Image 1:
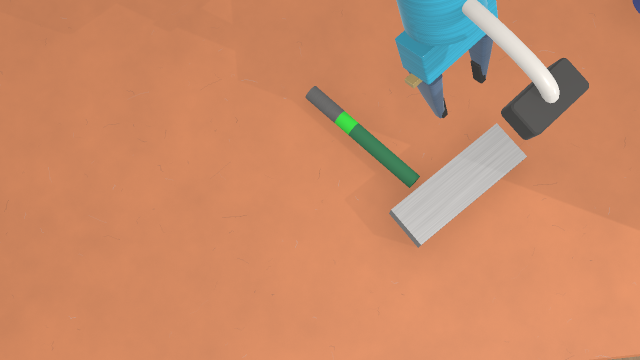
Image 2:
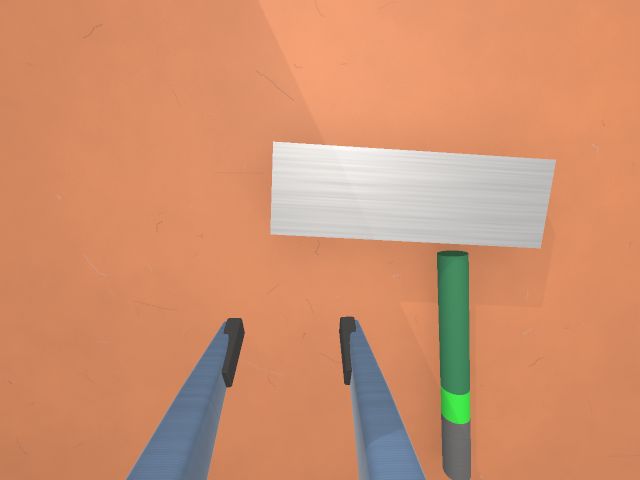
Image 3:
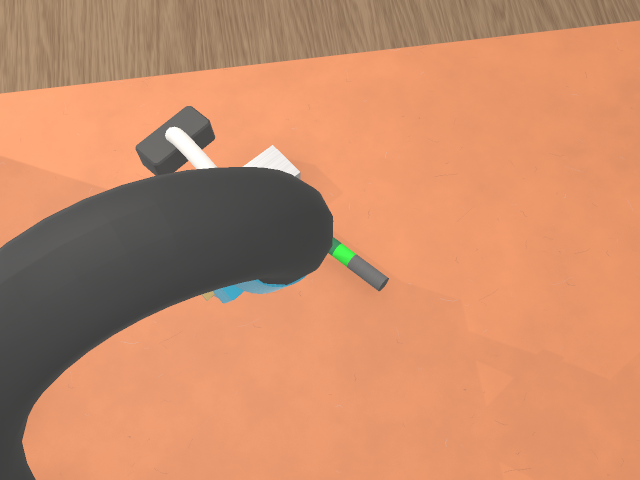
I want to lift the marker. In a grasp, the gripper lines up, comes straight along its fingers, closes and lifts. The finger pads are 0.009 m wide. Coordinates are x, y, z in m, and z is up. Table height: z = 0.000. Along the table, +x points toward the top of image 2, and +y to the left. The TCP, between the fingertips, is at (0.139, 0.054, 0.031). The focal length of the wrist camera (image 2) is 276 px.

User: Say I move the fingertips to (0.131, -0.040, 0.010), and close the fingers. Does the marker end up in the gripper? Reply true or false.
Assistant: true
